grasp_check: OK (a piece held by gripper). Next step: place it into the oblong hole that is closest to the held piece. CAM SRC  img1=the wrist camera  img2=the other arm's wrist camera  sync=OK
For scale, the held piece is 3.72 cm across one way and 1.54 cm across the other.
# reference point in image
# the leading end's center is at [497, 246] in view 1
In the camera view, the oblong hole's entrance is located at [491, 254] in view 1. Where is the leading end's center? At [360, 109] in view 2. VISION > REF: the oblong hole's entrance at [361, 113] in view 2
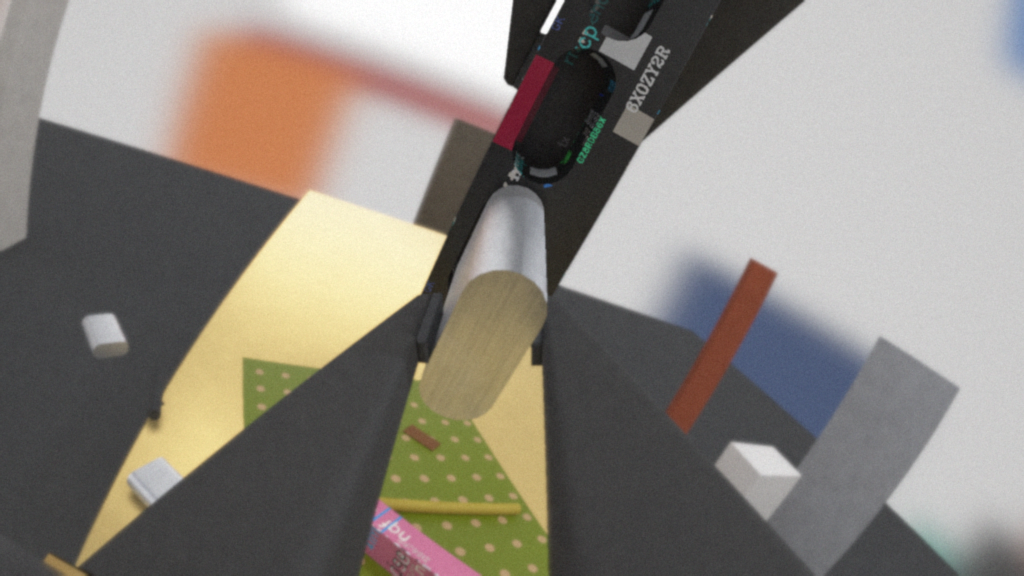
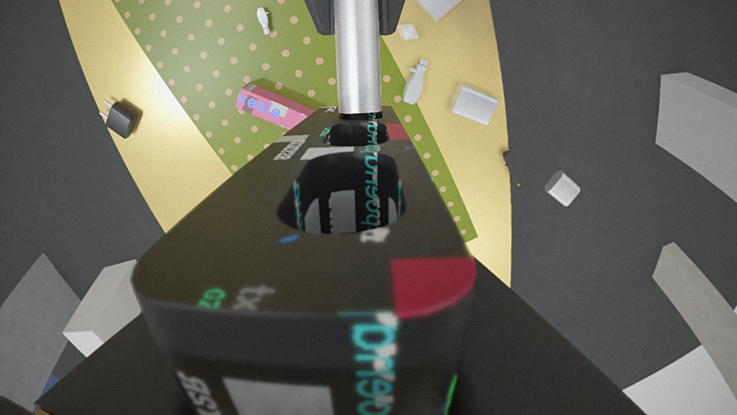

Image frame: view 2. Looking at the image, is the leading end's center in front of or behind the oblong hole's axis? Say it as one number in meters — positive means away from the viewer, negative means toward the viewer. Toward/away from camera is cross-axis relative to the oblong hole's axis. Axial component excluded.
-0.004
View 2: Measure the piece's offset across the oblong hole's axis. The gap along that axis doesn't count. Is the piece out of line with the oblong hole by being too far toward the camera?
Yes
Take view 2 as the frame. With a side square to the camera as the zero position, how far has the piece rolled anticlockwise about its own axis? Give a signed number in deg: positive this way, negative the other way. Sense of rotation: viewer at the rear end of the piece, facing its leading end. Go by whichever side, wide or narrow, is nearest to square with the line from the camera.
-1
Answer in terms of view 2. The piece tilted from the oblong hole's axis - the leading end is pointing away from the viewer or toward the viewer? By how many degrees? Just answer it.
toward, 3°
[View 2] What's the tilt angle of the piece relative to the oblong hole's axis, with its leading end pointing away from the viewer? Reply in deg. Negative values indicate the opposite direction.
-3
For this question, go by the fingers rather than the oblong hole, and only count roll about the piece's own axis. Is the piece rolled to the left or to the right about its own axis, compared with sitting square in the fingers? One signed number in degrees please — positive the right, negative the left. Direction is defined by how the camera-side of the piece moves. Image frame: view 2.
-25
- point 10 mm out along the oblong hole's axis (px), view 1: [488, 268]
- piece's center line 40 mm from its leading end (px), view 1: [482, 328]
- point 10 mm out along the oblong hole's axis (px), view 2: [361, 88]
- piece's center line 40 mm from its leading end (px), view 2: [356, 9]
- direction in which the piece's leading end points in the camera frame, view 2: [0.03, 0.94, 0.34]
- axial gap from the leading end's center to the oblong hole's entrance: 0.002 m
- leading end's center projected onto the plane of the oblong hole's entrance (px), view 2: [360, 114]
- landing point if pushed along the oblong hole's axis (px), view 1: [498, 244]
